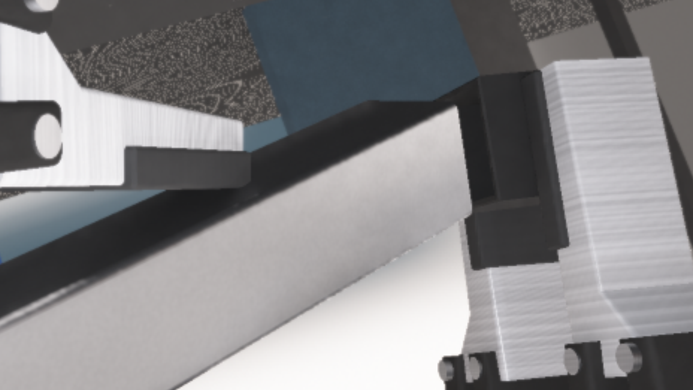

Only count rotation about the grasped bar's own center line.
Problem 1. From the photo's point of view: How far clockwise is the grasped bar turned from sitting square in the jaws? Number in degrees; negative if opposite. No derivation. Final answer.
5
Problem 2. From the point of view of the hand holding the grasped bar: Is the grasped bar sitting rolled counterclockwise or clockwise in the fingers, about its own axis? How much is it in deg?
5° clockwise
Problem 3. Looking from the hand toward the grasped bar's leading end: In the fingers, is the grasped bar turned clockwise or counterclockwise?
clockwise
